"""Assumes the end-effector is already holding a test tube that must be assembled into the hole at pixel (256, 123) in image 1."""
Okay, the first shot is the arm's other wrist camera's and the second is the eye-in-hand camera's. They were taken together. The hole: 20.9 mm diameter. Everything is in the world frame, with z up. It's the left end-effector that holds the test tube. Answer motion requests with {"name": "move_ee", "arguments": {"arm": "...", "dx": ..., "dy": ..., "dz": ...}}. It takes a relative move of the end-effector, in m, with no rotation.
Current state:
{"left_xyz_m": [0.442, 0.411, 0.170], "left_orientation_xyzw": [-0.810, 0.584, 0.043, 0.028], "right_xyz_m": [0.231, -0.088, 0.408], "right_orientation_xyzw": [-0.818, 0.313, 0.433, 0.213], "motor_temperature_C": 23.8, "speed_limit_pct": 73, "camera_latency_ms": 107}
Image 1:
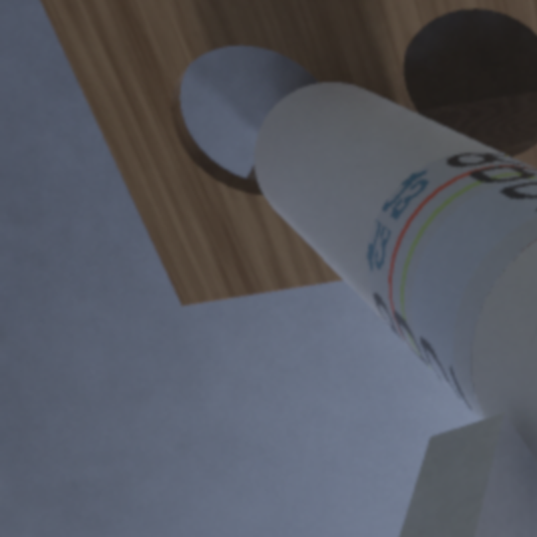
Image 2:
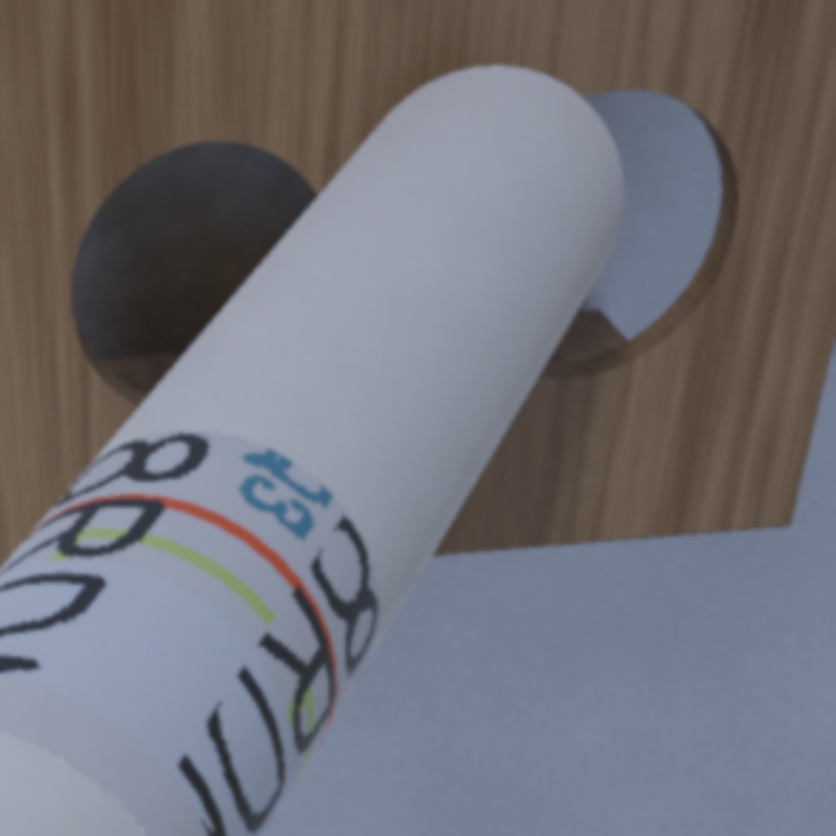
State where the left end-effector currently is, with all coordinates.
[0.442, 0.411, 0.170]
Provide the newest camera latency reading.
107 ms
